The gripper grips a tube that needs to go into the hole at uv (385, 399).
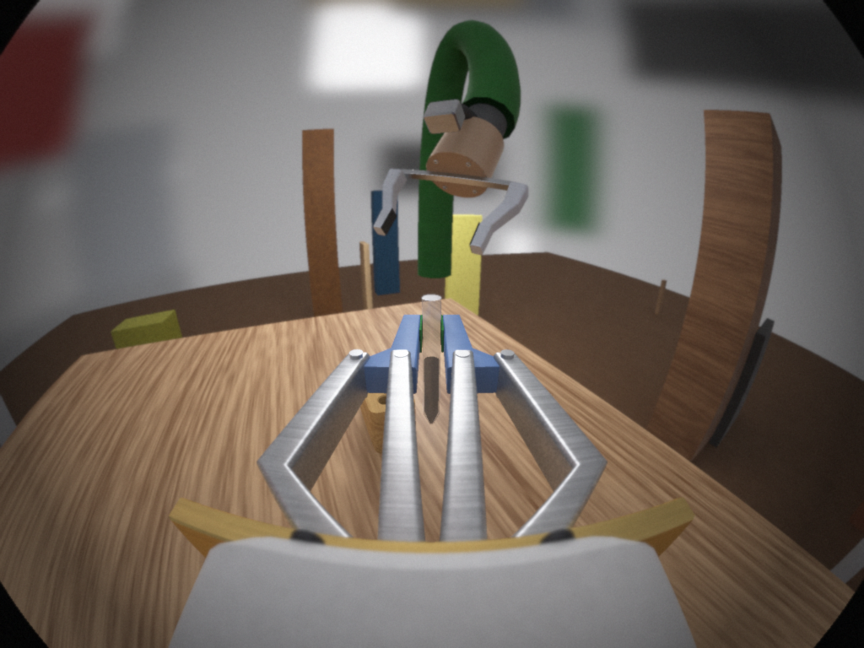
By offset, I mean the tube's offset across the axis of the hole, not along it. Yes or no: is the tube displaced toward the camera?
Yes

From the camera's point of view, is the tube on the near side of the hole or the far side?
The near side.

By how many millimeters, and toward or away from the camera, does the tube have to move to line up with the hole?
26.9 mm away from the camera.

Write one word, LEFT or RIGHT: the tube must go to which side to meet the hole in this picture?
LEFT
